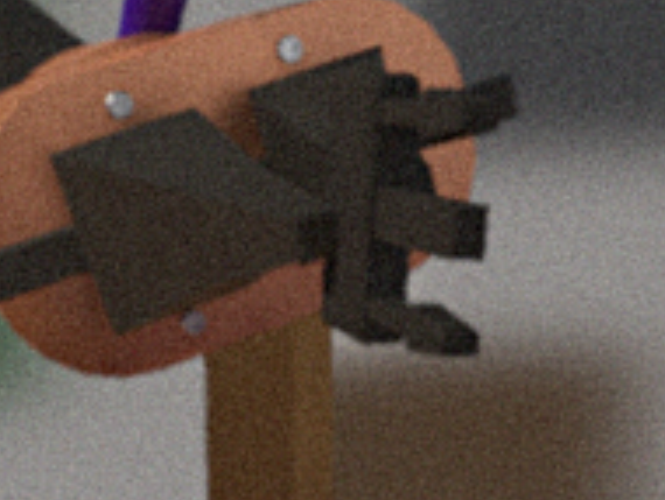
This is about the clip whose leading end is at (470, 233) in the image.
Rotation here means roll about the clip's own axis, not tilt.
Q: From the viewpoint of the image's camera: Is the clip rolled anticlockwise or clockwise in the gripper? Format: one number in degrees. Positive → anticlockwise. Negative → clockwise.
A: -20
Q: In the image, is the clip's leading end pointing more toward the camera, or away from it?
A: Toward
